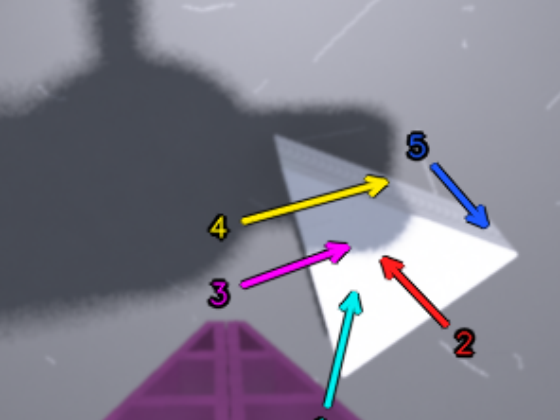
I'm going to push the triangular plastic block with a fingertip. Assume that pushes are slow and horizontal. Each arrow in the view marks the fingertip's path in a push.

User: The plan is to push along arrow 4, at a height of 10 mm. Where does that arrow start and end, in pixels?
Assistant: From (244, 221) to (384, 182)

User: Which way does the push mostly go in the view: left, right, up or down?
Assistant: right

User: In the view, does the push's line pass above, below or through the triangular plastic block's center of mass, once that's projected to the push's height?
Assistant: Above it

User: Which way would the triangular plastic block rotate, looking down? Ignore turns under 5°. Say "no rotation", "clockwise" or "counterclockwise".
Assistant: clockwise
